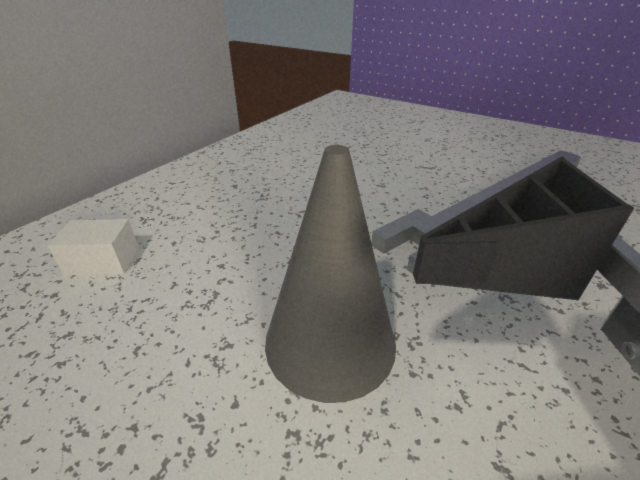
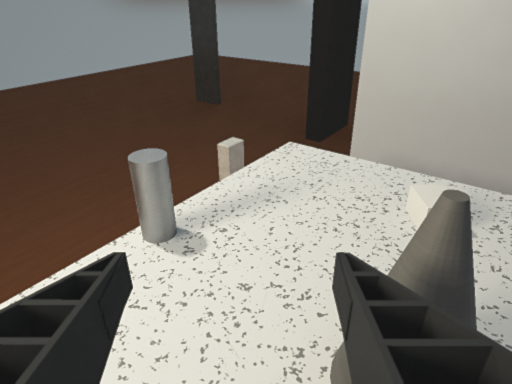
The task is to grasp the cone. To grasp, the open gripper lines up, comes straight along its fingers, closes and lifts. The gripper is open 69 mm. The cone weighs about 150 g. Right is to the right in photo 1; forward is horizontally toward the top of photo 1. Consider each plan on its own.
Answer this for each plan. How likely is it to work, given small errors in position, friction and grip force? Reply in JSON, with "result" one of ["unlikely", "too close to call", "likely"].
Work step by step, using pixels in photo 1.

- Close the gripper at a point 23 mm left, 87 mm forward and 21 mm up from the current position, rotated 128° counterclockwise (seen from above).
Open fingertips: [264, 157] and [400, 114]
Their height above the table: 114 mm
Way in: clear.
The fingers overlap it by 1 mm from their tips.
They only catch its edge, so the first finger pushes it aside.
Answer: {"result": "unlikely"}

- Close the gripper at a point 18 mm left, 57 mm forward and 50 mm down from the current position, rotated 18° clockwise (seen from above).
Open fingertips: [331, 391] and [364, 267]
Their height above the table: 44 mm
Way in: a finger hits the cone at [378, 281].
Answer: {"result": "unlikely"}
